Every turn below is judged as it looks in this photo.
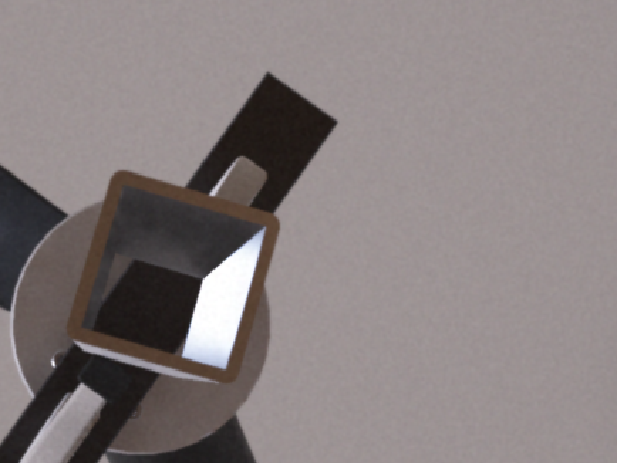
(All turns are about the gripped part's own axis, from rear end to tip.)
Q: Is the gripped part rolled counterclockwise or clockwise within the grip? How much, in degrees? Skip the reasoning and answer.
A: 19 deg counterclockwise
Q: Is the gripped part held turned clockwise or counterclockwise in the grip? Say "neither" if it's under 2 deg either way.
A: counterclockwise
